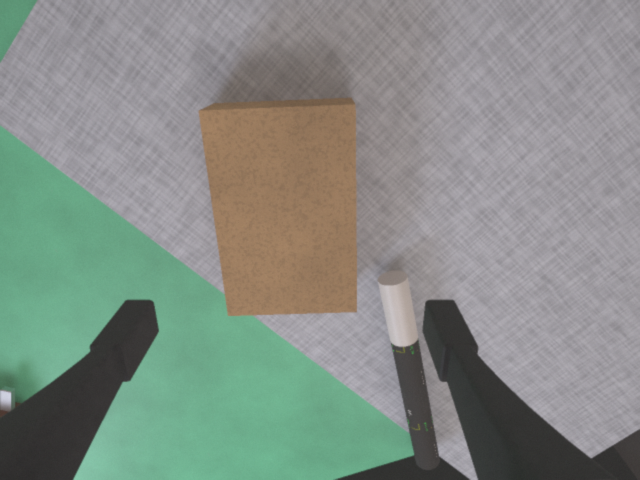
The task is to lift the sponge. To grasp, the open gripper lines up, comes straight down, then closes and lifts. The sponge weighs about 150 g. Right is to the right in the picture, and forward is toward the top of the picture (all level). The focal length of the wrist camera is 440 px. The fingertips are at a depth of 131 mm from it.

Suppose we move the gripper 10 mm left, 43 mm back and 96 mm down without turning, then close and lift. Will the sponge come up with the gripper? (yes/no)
yes
